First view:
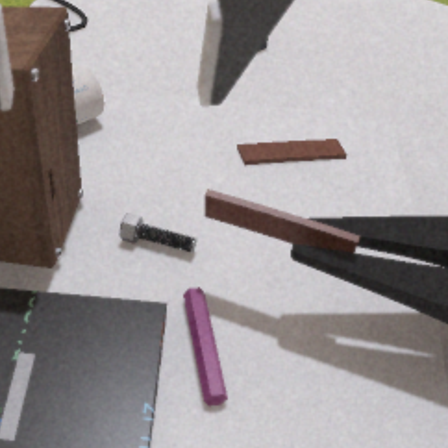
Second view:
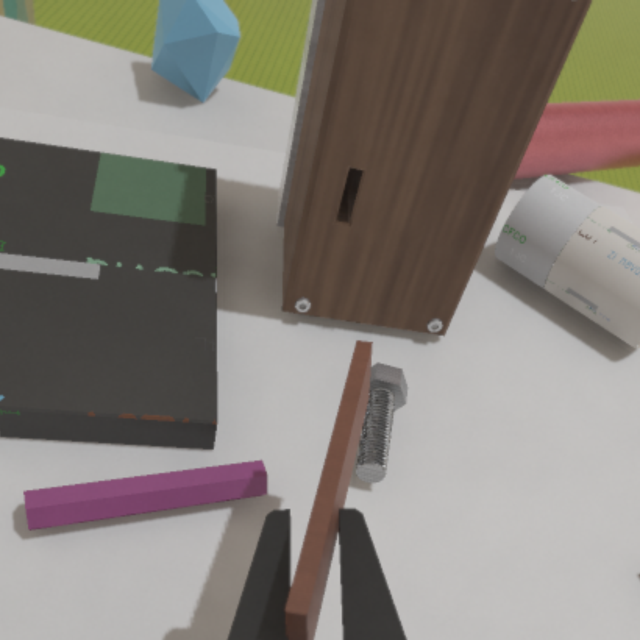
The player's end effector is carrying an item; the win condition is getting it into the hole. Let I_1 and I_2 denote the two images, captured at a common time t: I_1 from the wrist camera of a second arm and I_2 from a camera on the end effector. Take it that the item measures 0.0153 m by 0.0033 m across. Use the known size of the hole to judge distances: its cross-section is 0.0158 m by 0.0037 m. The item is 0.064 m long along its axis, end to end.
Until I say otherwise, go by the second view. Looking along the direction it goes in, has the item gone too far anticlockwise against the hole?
Yes

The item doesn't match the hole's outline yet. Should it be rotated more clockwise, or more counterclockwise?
It should be rotated more clockwise.

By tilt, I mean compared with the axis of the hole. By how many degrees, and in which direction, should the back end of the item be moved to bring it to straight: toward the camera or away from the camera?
4.7°, away from the camera

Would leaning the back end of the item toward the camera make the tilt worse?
Yes

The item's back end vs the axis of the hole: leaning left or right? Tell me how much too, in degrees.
left, 11.9 degrees

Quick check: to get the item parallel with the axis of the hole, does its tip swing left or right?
left
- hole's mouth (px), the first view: [52, 184]
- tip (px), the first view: [206, 203]
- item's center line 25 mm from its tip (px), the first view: [264, 220]
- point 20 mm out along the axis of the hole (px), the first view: [97, 189]
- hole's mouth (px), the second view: [349, 197]
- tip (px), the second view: [363, 369]
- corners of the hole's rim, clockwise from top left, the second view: [349, 168], [363, 171], [349, 224], [336, 222]
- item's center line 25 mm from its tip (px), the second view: [342, 455]
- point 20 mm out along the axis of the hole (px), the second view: [352, 241]
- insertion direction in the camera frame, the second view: [-0.03, -0.78, 0.62]
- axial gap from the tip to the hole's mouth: 66 mm
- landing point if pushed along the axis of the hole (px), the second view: [349, 197]
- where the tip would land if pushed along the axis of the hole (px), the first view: [52, 183]

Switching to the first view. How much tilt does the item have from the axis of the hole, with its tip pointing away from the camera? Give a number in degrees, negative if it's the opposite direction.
10.1

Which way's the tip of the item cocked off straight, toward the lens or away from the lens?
Away

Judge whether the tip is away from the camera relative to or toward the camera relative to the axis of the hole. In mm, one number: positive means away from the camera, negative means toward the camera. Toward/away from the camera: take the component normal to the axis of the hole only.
0
